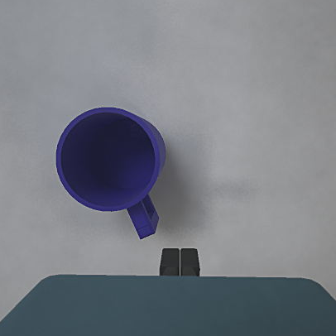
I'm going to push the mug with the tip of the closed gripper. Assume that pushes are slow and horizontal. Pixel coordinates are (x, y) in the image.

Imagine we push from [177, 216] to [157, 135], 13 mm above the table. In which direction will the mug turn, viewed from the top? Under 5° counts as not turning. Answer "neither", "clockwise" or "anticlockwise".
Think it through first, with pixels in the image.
In the image, it goes mostly up.
The center of mass is at [123, 162]. Projected to the push's height, it's at [128, 160].
The push's line passes right of the center of mass.
Pushing up, right of the center of mass, turns it counterclockwise.
Answer: anticlockwise
